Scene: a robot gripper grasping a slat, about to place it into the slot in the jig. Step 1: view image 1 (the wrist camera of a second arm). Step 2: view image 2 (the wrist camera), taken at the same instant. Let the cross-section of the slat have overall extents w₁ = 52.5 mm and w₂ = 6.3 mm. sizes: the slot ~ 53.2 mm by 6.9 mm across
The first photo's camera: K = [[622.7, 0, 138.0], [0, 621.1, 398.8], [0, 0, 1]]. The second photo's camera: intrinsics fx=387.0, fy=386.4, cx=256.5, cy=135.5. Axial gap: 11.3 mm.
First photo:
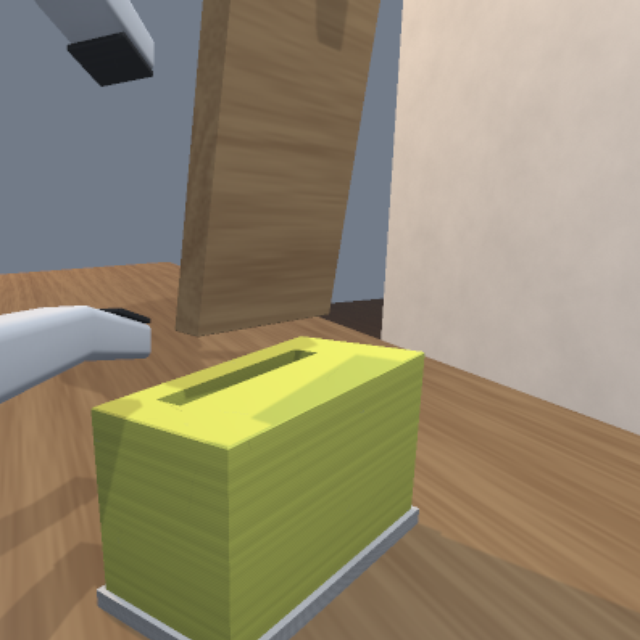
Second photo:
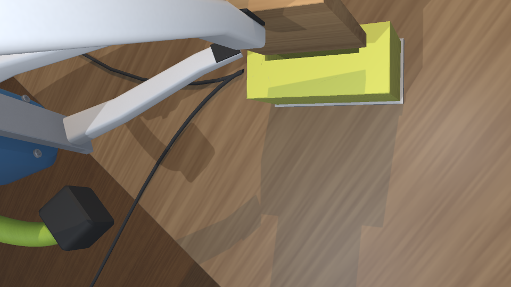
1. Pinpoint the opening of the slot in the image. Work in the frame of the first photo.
[245, 373]
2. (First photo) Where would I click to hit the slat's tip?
[260, 322]
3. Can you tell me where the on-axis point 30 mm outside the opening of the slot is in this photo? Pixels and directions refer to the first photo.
[244, 242]
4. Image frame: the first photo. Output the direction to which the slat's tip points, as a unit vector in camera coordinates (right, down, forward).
[-0.06, 0.95, 0.32]
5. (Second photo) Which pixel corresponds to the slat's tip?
[312, 45]
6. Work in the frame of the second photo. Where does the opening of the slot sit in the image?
[309, 50]
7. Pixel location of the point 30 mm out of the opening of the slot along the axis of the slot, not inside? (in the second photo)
[288, 37]
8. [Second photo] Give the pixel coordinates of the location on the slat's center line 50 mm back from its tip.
[280, 28]
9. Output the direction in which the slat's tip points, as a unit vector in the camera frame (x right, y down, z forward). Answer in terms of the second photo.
[0.38, -0.09, 0.92]
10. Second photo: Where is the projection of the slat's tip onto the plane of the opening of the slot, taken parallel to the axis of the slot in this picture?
[319, 49]
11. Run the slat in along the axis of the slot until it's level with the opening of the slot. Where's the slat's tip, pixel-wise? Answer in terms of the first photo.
[260, 368]
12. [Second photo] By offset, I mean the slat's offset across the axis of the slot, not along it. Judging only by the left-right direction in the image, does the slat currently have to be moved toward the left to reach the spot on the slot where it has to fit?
Yes
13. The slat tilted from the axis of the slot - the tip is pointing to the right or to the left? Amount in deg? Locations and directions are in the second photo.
left, 4°
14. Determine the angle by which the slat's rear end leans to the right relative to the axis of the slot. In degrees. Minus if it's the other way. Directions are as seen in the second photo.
+4
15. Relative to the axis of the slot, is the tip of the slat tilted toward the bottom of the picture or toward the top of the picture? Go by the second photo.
up
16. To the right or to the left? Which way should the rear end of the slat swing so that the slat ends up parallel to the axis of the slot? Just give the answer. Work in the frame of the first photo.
left
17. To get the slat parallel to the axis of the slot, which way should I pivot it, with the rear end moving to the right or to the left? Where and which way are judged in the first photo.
left
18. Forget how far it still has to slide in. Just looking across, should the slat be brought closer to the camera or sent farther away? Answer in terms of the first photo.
closer
